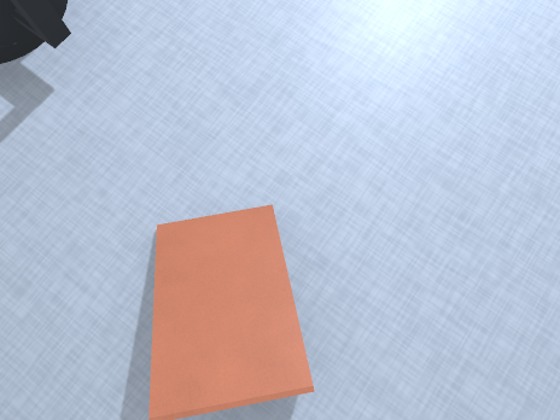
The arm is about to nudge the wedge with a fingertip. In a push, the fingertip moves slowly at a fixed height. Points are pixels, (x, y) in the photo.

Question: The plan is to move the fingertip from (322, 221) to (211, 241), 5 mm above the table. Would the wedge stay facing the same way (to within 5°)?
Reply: No
